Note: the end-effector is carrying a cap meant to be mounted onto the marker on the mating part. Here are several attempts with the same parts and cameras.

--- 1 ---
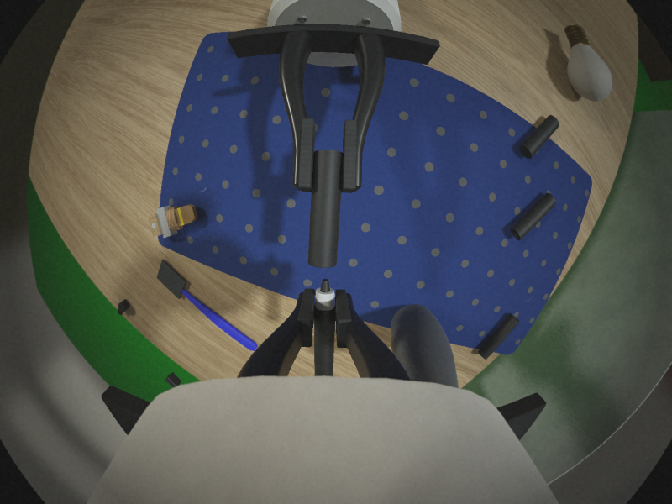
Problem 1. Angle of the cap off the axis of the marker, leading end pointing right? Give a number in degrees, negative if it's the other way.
-2

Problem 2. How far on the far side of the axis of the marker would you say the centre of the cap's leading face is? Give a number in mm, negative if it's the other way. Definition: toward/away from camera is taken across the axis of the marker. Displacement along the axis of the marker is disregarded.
2.5

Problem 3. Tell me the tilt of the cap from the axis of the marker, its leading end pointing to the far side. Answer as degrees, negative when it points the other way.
-2

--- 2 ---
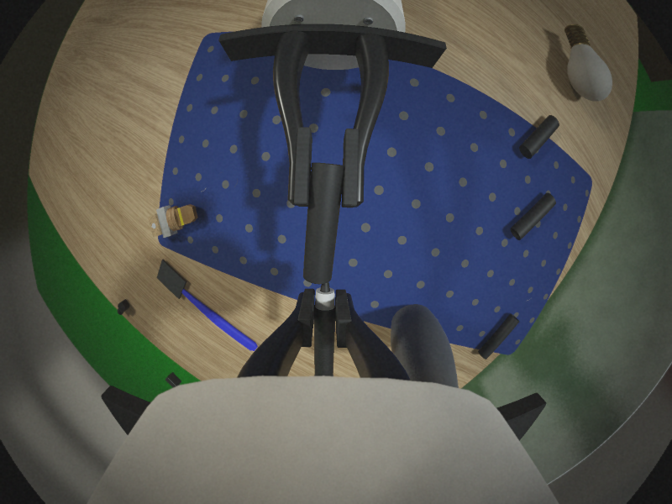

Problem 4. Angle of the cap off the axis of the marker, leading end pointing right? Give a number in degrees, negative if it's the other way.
-4

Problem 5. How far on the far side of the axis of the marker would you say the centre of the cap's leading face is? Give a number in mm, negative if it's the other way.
0.5

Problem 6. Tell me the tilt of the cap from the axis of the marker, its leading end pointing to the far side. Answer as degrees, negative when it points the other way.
9

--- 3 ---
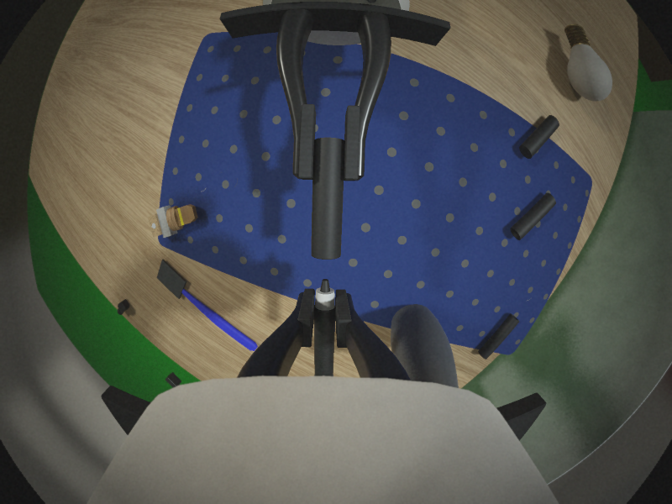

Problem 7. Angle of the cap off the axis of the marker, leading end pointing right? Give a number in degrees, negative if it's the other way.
0

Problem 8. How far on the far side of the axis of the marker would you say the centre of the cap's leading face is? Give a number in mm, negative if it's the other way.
0.0

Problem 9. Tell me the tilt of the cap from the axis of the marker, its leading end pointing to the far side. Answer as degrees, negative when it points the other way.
0
